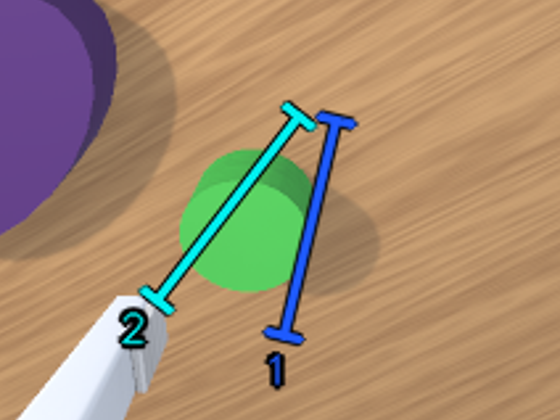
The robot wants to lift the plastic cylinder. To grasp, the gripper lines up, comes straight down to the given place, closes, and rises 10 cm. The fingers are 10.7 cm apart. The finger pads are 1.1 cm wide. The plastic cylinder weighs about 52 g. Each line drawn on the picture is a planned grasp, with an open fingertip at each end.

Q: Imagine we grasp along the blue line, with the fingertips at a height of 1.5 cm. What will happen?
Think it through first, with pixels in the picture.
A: Open fingertips: [283, 335] and [336, 120]
Way in: clear.
The fingers overlap it by 1.2 cm from their tips.
They meet a corner or a slope.
That's too steep for friction to hold.
Answer: It slips out as the fingers close.
